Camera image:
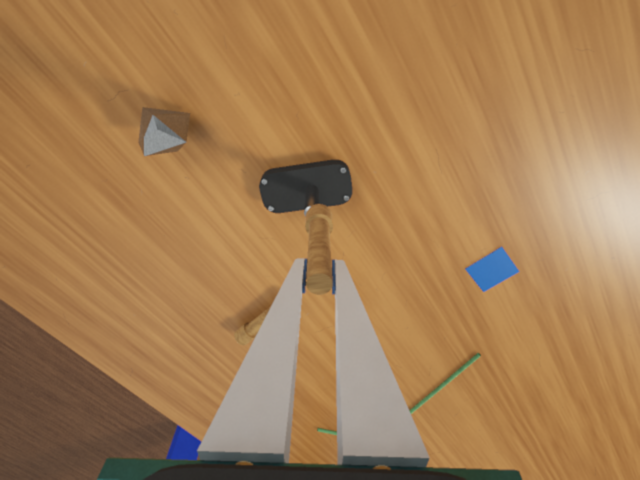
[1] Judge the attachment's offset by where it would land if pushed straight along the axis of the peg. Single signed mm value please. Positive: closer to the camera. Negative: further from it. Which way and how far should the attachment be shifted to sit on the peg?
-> -5
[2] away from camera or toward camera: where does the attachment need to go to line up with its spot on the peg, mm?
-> away from camera, 5 mm
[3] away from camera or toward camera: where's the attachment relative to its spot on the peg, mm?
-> toward camera, 5 mm
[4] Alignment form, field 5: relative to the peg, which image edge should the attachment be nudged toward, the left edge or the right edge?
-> Left edge
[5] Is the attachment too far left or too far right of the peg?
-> right
